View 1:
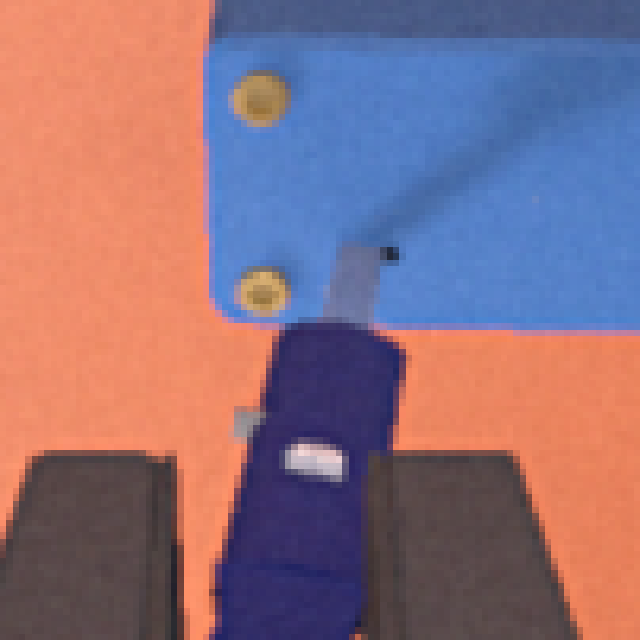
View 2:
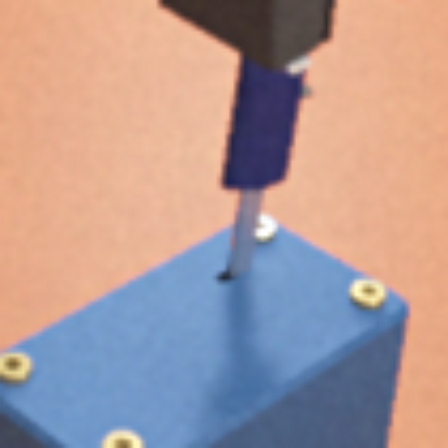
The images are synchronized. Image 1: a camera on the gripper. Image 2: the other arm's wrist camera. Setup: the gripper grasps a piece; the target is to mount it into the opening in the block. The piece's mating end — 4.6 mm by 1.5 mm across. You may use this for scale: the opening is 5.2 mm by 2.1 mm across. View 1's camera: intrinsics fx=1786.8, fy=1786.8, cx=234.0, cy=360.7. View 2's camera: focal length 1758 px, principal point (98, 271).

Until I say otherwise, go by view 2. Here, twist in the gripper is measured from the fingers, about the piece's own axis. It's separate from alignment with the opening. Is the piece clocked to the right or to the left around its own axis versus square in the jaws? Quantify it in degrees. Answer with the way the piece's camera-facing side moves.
Unclear from this view: somewhere between 33 degrees left and 1 degree right. I'd look again from closer, or from another side.
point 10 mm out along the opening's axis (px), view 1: (373, 317)
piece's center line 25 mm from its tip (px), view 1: (326, 416)
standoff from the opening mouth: 0.4 mm
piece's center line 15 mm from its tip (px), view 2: (253, 181)
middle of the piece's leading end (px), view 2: (238, 270)
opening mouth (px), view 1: (373, 255)
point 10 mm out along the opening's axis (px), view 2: (234, 217)
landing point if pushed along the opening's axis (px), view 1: (360, 249)
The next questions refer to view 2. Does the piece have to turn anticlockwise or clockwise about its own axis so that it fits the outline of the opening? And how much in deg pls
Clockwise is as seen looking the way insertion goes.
Unclear from this view: somewhere between 11 degrees clockwise and 23 degrees anticlockwise. A closer look or another angle would help.
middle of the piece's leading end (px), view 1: (360, 251)
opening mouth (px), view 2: (229, 274)
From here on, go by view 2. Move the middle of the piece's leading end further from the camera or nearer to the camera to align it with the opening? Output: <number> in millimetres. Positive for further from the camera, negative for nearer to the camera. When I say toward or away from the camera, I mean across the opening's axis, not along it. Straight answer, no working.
-0.5
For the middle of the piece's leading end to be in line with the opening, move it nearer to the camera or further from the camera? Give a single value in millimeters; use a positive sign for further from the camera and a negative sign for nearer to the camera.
-0.5
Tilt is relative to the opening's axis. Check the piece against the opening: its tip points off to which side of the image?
Left
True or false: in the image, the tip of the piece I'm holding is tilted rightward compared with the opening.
False
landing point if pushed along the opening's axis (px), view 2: (238, 272)
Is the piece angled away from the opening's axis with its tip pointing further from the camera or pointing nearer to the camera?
nearer
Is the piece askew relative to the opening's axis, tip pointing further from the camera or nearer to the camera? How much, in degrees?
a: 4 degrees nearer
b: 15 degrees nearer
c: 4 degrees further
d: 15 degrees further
a
